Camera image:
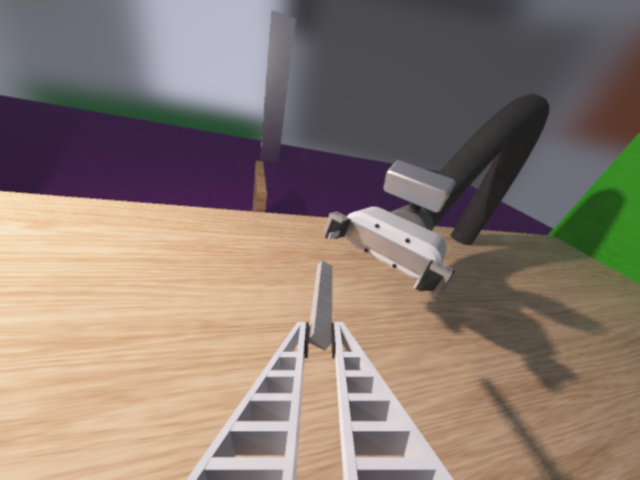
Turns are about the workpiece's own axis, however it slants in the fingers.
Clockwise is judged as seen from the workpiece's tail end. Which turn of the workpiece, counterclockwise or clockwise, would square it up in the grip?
counterclockwise
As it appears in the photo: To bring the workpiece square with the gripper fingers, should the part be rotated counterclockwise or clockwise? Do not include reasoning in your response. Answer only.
counterclockwise
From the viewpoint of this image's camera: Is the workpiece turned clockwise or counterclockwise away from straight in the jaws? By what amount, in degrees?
31 degrees clockwise
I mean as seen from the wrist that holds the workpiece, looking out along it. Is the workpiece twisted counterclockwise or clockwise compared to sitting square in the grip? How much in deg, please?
31 degrees clockwise
